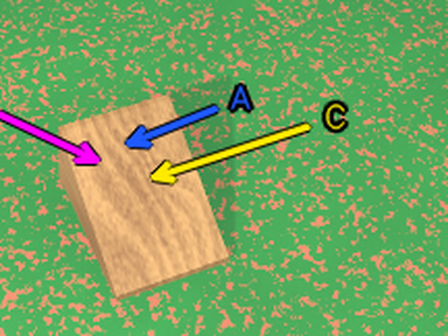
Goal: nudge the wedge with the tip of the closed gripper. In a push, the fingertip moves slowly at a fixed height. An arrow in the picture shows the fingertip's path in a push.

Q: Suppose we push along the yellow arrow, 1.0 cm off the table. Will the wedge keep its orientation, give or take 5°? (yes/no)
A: yes
